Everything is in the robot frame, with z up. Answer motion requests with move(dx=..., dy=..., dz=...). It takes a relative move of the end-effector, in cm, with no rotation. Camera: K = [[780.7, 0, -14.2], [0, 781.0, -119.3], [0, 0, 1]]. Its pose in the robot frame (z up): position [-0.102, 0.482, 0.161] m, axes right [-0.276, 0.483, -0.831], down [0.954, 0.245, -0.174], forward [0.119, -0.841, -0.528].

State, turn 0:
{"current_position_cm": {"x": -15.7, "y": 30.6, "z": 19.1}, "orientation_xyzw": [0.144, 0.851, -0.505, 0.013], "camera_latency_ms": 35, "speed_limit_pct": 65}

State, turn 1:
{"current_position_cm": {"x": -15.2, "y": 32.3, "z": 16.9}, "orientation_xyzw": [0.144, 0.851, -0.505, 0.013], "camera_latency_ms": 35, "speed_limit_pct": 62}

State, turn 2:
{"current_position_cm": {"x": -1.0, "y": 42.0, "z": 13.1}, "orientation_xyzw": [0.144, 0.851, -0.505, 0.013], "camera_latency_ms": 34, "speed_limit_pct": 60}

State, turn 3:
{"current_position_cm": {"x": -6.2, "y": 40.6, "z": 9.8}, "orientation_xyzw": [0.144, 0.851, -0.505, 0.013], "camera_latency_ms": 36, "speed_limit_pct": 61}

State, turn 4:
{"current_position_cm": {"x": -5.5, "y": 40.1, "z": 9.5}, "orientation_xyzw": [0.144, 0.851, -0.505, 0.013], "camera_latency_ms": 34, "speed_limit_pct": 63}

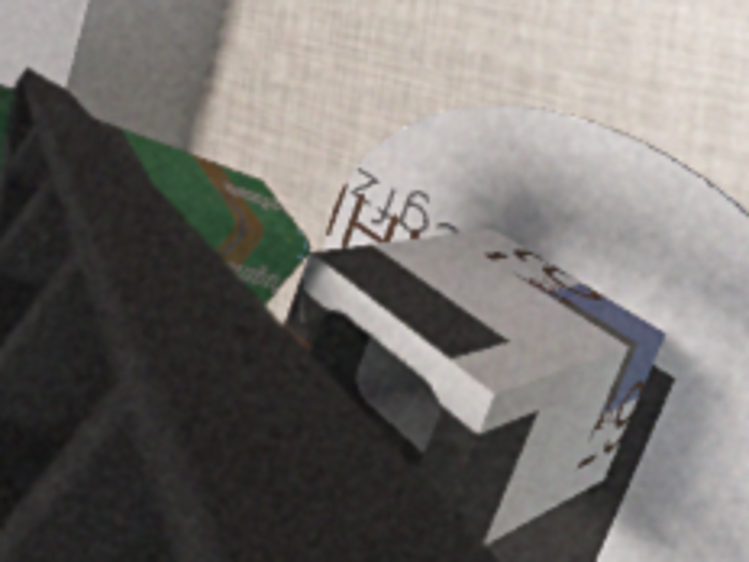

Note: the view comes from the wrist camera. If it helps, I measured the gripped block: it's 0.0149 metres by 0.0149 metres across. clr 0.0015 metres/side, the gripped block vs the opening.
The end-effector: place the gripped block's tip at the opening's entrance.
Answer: move(dx=1.1, dy=1.9, dz=-0.4)
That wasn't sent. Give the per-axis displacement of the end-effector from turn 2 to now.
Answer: {"x": -4.5, "y": -1.9, "z": -3.6}
